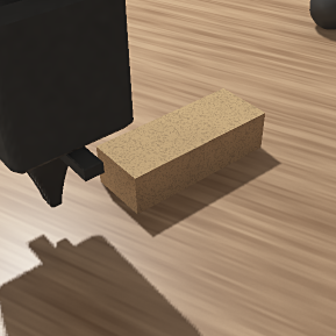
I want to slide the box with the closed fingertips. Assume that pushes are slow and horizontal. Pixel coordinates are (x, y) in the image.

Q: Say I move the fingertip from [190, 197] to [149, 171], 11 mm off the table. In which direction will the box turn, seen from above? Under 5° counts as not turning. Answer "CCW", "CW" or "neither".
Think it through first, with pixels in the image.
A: In the image, it goes mostly left.
The center of mass is at [183, 146].
The push's line passes below the center of mass.
Pushing left, below the center of mass, turns it clockwise.
Answer: CW
